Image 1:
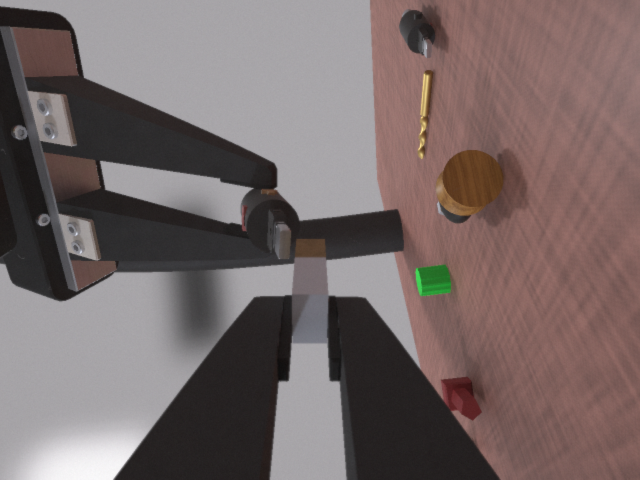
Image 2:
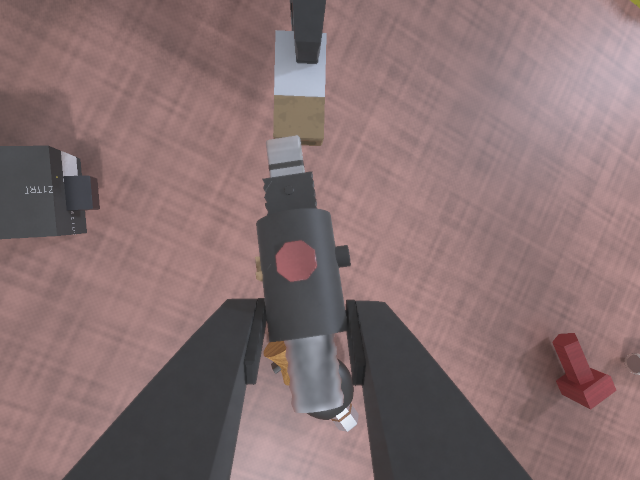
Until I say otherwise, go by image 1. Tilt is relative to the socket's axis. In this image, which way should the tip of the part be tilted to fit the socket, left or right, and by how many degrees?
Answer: Left, 13 degrees

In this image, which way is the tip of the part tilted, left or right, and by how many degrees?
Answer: Right, 13 degrees

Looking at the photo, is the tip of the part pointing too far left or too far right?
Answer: It's pointing too far right.

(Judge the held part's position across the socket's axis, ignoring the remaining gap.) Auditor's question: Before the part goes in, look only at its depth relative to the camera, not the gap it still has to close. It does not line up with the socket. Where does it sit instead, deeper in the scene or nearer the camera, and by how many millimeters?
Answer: Nearer the camera, 3 mm

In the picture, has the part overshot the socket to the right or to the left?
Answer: It has overshot to the left.

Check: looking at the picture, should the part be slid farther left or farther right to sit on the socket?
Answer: Farther right

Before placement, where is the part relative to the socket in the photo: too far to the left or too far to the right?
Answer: It's too far to the left.

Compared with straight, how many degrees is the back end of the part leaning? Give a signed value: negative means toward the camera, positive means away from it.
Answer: +10°

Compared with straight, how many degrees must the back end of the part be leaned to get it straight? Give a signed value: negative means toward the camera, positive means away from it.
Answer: -10°

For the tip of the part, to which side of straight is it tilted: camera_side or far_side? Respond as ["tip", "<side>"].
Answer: ["tip", "camera_side"]
